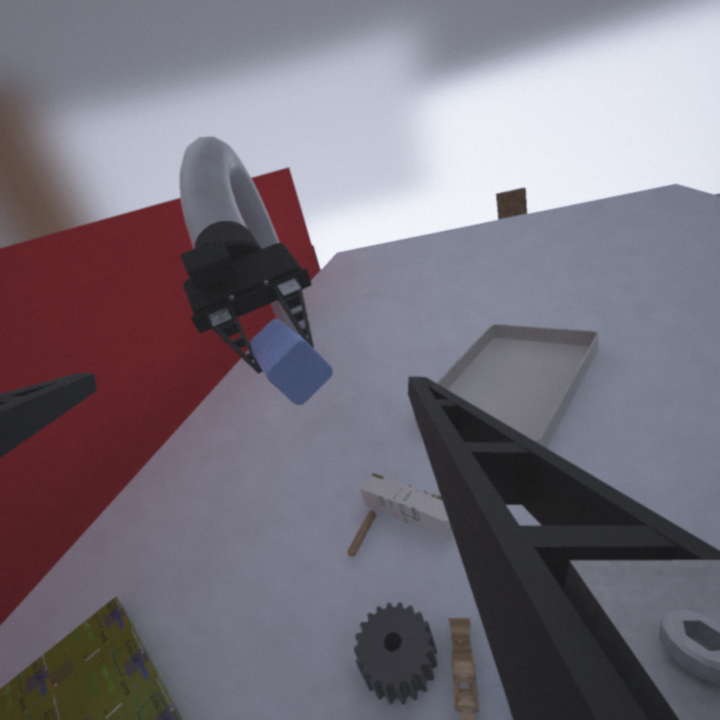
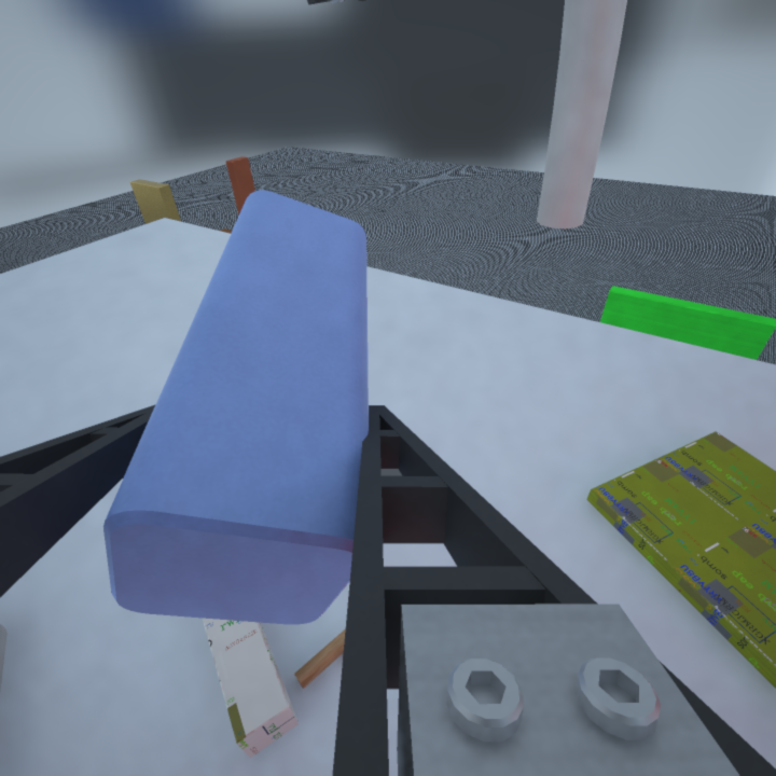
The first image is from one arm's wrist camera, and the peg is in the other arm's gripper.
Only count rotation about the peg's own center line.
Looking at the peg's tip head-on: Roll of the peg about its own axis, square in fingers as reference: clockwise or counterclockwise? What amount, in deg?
20° counterclockwise
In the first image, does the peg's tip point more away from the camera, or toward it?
toward
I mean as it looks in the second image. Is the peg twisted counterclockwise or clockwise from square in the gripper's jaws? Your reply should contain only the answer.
clockwise
